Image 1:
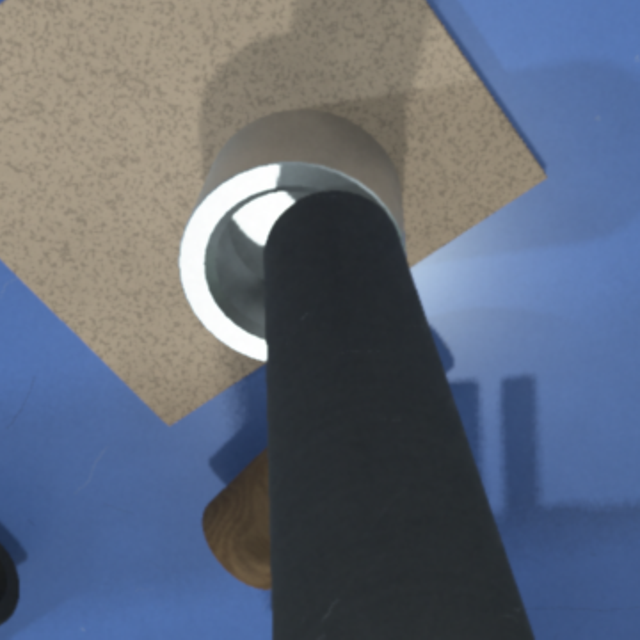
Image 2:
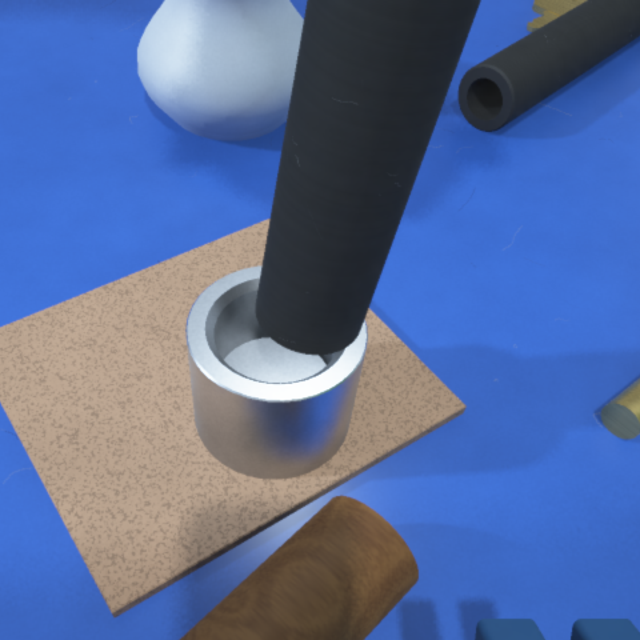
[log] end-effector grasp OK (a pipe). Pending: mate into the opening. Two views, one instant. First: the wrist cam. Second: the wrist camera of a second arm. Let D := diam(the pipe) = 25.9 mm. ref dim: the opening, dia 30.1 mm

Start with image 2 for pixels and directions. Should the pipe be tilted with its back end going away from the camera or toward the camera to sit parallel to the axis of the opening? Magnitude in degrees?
toward, 1°

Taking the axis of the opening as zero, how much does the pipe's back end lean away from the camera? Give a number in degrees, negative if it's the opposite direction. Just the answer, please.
1

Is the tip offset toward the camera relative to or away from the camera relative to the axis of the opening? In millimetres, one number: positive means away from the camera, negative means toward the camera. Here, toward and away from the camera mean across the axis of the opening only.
4.0

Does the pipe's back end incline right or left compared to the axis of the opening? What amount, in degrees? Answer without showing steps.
right, 6°
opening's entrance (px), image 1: (294, 268)
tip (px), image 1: (332, 253)
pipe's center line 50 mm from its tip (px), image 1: (357, 393)
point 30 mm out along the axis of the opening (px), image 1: (281, 346)
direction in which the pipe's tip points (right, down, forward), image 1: [-0.23, -0.37, 0.90]
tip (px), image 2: (309, 313)
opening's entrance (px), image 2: (277, 327)
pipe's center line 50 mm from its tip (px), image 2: (359, 122)
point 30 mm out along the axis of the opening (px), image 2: (282, 226)
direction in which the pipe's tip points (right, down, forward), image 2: [-0.14, 0.57, 0.81]
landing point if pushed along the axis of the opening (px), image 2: (308, 317)
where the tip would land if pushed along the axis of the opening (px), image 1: (333, 250)
